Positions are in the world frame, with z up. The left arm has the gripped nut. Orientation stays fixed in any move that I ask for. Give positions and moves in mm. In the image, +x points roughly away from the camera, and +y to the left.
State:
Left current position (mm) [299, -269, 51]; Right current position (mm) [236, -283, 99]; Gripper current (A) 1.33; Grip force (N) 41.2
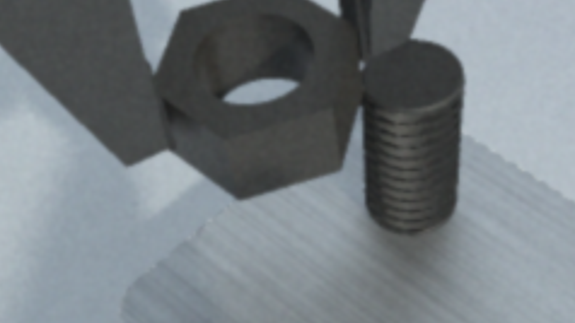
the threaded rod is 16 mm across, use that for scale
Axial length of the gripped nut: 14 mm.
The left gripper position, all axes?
[299, -269, 51]

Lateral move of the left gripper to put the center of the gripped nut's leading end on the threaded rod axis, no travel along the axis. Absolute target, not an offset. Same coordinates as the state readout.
[311, -289, 51]

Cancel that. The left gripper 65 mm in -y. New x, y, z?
[299, -334, 51]
